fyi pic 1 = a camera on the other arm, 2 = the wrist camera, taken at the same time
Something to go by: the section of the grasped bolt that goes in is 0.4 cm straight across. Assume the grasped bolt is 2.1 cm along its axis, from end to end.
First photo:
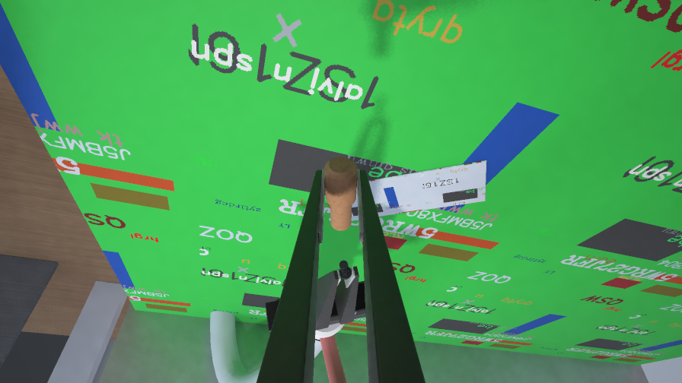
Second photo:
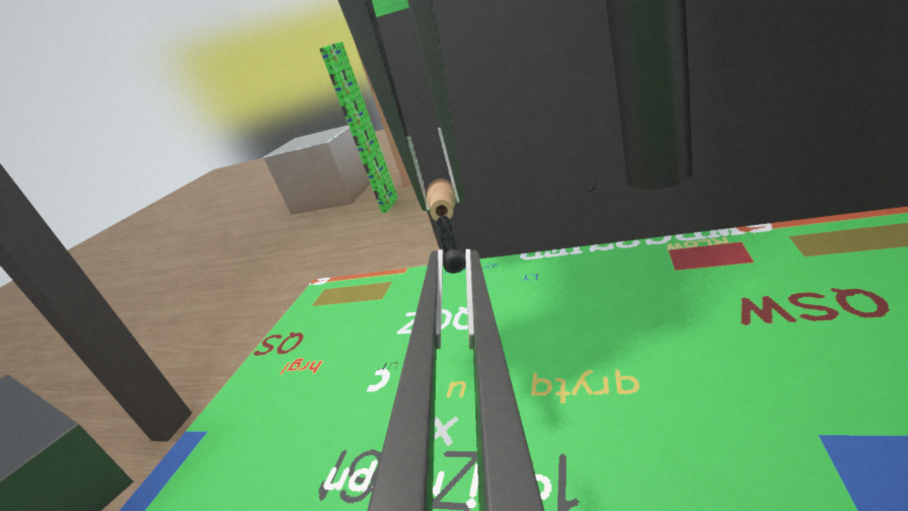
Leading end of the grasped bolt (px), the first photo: [343, 264]
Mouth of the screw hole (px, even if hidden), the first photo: [341, 222]
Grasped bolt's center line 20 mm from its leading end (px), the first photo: [345, 273]
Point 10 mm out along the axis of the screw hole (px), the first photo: [341, 237]
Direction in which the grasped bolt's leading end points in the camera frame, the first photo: [-0.06, -0.41, -0.91]
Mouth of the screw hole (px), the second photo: [441, 211]
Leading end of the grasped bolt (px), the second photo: [443, 220]
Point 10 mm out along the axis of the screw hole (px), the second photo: [442, 219]
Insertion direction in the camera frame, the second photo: [-0.04, -0.36, 0.93]
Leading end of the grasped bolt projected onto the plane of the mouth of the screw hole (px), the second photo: [441, 200]
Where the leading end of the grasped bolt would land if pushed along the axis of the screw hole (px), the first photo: [343, 230]
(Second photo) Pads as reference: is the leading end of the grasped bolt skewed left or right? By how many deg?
Left, 10 degrees
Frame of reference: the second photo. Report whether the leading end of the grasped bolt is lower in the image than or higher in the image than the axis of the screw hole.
Higher
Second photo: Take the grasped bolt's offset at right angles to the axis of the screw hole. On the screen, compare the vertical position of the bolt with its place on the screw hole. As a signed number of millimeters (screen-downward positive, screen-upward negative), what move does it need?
+3.9 mm
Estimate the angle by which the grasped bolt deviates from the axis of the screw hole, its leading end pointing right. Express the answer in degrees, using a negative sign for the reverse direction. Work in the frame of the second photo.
-8
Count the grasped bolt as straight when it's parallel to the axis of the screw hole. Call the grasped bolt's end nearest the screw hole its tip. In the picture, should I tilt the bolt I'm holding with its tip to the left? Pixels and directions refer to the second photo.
No
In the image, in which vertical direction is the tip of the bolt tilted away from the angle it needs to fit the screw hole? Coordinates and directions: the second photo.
Up
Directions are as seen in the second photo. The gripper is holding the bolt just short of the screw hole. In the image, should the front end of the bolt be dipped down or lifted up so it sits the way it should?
down
